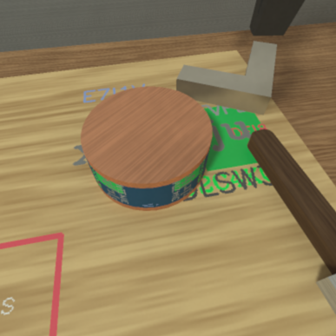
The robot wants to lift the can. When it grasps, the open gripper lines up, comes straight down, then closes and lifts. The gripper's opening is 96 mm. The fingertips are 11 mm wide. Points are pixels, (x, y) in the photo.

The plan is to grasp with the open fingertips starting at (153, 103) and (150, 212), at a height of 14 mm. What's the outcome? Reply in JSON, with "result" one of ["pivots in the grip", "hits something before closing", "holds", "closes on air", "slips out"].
{"result": "holds"}
